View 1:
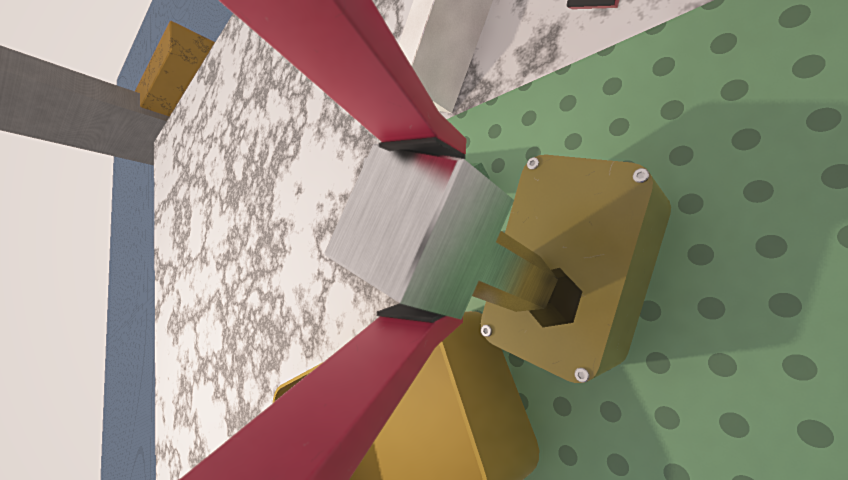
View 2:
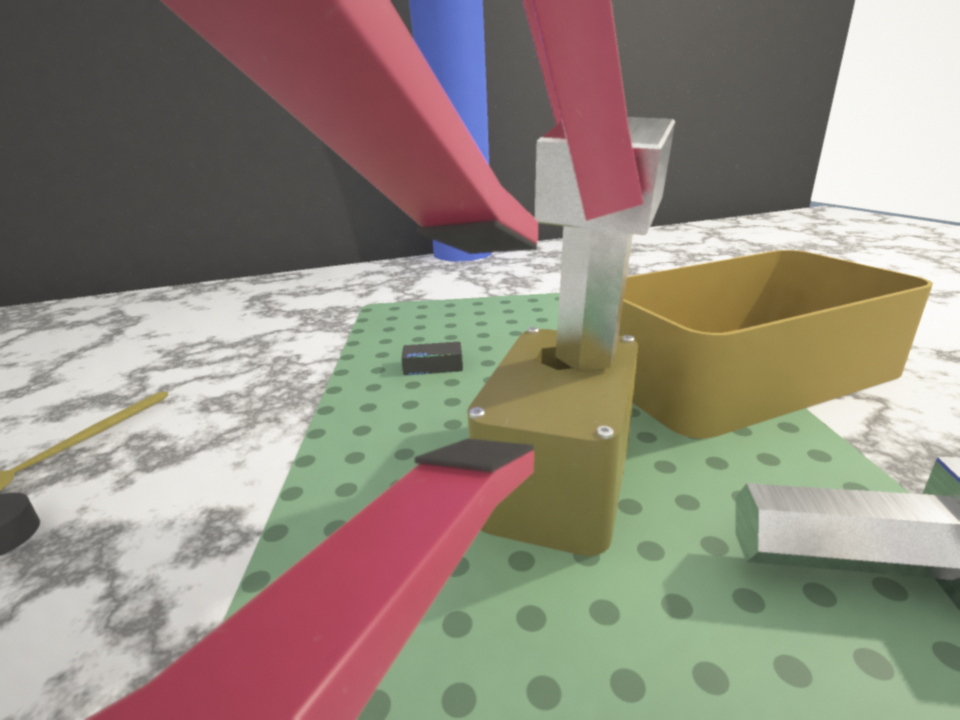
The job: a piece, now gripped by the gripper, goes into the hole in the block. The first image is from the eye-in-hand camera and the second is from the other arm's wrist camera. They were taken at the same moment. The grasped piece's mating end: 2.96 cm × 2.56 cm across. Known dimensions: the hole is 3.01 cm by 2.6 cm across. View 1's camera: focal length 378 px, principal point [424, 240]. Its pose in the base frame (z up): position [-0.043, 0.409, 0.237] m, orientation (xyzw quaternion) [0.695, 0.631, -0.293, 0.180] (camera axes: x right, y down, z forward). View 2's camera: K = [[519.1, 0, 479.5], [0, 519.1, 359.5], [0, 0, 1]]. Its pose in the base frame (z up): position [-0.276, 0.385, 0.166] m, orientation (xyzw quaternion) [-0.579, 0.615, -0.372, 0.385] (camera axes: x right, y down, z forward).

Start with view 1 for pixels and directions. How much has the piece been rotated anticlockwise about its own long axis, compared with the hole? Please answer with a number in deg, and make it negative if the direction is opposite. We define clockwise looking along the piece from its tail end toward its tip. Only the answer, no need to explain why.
-4

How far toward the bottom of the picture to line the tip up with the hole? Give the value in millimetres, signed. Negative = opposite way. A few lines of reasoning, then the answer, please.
Tip at [528, 284], hole at [551, 297]
Gap along the axis ≈ 4.5 mm
Pushed straight in, it lands at [532, 284]
Its miss has a component of 12.6 px toward the top of the picture
Scale that way ≈ 2.07 px/mm
Offset = 12.6 / 2.07 = 6.1 mm
Final answer: 6.1

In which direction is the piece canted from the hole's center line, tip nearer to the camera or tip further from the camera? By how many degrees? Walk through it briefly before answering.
Tip at [528, 284]
50 mm back along its center line: [473, 256]
If it were straight, that would be at [473, 280]
The difference has a component of 1.9 px further from the camera
At about 2.19 px/mm, that's 1.9 / 2.19 = 0.9 mm
Its tail end leans asin(0.9 / 50) = 1° that way, so its tip points nearer to the camera
Final answer: nearer, 1 deg

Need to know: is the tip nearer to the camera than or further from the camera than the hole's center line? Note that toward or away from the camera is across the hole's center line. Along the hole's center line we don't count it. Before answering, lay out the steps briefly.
View 1: tip at [528, 284], hole at [551, 297]
View 2: tip at [586, 353], hole at [564, 357]
Let g be the gap along the axis, d the offset away from view 1's camera, and s the offset downward in view 1
s ≈ -6.1 mm
In view 1 it looks 10.3 mm out along the axis: 0.36 g + 0.93 d + 0.04 s = 10.3
In view 2 it looks 1.9 mm out along the axis: 0.91 g + 0.04 d + 0.42 s = 1.9
Solving: g = 4.5 mm, d = 9.6 mm
Final answer: further

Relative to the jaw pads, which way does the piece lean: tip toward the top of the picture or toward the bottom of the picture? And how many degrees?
down, 18 deg

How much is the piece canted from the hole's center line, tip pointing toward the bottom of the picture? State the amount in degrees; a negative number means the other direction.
11

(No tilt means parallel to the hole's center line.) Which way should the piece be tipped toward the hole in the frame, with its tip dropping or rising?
rising
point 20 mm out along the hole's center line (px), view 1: [533, 297]
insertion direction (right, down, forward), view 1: [0.63, 0.12, 0.76]
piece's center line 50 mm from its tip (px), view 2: [596, 255]
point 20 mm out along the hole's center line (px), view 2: [565, 318]
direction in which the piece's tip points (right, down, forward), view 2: [0.04, 0.81, 0.59]
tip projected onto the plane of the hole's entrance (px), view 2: [585, 362]

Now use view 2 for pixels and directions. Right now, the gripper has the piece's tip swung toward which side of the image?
Left
